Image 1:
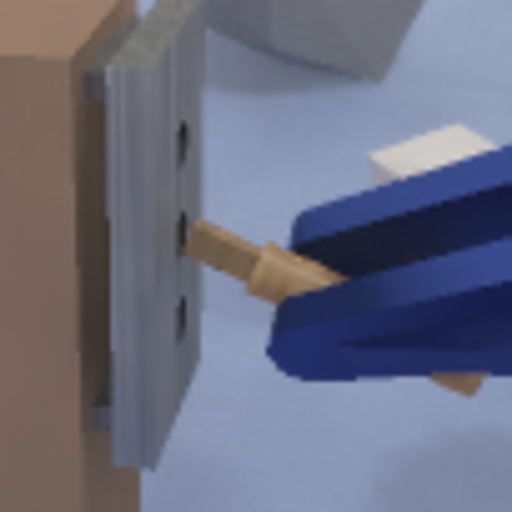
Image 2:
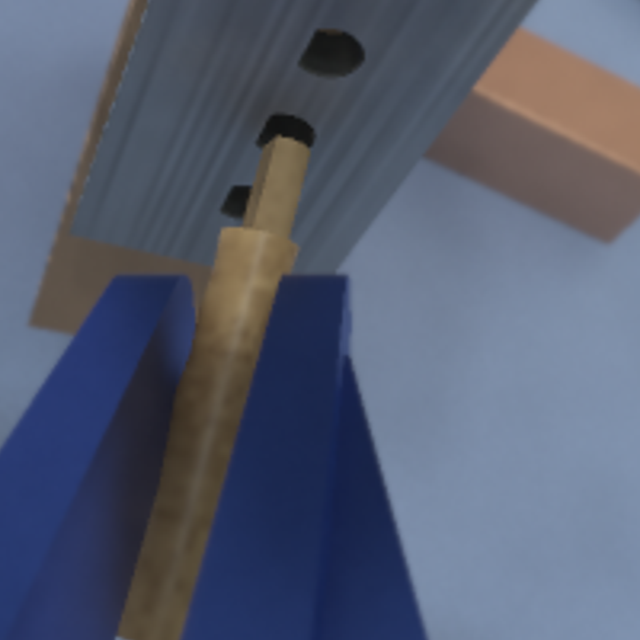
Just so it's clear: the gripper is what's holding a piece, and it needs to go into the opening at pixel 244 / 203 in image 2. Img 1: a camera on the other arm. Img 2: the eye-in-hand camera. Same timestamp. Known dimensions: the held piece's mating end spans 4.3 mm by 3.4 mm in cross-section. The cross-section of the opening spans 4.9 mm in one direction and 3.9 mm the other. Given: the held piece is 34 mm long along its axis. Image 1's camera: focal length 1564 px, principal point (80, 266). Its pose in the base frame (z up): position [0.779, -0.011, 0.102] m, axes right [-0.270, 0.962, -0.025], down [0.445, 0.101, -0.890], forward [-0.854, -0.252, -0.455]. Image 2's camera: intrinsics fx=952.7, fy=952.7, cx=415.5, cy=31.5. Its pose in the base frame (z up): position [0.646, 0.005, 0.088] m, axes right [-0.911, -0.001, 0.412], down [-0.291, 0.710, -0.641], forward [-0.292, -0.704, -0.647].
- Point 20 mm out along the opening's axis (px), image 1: (364, 339)
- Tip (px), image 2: (284, 145)
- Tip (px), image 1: (190, 235)
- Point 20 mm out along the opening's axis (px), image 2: (209, 433)
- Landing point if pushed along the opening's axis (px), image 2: (285, 136)
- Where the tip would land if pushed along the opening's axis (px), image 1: (182, 234)
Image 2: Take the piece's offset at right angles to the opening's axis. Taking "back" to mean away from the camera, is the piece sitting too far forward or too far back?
too far forward
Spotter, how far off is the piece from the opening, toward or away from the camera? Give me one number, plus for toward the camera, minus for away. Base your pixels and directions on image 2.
+10 mm
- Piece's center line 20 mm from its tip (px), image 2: (215, 409)
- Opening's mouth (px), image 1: (181, 319)
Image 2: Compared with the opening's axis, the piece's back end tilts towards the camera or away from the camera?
Away
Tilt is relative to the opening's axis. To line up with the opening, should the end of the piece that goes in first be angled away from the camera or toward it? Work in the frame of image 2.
away
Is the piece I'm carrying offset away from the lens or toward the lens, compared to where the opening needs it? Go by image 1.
It's offset toward the lens.
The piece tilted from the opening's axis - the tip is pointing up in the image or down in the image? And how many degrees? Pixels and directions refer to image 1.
19.5 deg up
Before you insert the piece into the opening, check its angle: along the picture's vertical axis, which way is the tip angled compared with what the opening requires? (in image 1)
Up
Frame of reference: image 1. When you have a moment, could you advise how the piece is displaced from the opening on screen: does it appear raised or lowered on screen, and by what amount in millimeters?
Raised, 9 mm
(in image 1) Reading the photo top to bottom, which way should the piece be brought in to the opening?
Toward the bottom
